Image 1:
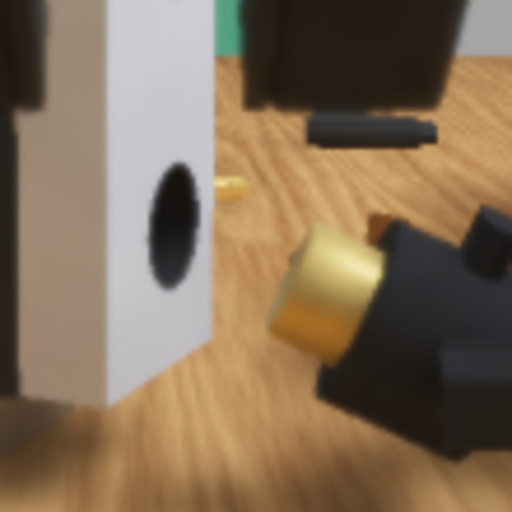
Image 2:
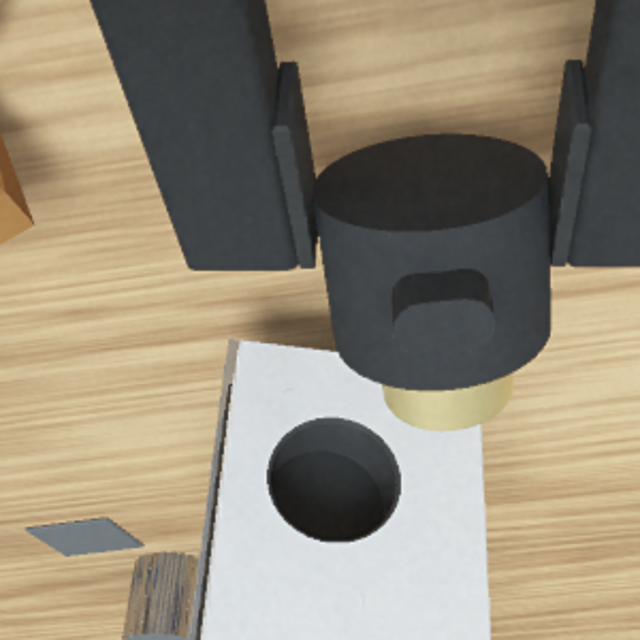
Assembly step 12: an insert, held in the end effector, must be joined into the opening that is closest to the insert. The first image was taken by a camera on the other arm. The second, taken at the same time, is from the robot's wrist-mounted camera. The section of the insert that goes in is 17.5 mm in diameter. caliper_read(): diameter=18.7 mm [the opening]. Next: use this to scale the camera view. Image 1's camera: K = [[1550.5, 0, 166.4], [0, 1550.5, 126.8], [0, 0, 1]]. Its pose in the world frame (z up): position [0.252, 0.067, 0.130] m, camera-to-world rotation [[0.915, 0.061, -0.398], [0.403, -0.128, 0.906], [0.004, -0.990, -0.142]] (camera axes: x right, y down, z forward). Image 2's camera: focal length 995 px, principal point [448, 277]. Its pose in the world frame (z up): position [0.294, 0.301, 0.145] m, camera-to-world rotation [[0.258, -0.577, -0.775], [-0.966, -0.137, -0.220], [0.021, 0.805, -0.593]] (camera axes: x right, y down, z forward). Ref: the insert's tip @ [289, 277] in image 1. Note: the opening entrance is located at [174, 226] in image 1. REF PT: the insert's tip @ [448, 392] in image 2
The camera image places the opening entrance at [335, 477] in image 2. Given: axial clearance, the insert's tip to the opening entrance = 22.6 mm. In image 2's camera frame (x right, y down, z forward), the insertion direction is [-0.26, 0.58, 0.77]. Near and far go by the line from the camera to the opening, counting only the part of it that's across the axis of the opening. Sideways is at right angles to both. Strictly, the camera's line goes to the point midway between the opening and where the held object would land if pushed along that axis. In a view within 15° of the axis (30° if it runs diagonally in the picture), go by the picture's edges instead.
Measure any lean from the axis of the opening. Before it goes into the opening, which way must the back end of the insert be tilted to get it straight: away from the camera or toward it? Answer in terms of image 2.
The back end must be tilted 17.3° toward the camera.
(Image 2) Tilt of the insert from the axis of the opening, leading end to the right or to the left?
Right
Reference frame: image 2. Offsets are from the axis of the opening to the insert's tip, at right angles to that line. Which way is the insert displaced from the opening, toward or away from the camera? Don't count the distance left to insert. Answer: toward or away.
away
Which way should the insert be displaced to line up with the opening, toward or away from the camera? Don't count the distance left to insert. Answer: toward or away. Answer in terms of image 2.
toward
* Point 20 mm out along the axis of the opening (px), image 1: [298, 238]
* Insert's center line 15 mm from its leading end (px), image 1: [386, 322]
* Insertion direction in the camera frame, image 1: [-0.92, -0.06, 0.40]
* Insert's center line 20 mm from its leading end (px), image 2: [437, 261]
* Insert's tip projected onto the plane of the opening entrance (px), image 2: [410, 465]
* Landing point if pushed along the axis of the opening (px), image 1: [143, 262]
